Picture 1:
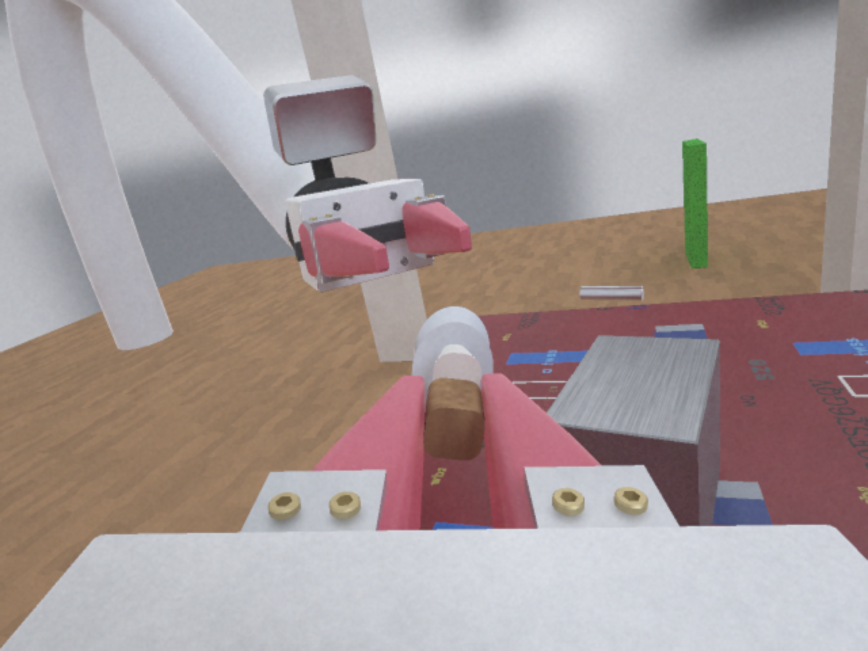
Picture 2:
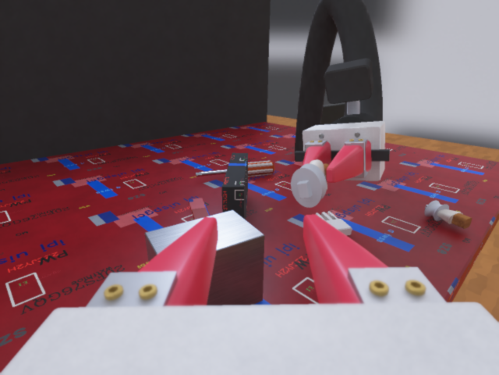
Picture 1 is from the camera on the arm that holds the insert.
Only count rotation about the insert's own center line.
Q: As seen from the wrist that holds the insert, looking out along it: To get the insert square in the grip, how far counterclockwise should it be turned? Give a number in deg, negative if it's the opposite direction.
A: 8
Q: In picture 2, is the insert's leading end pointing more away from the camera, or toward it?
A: toward
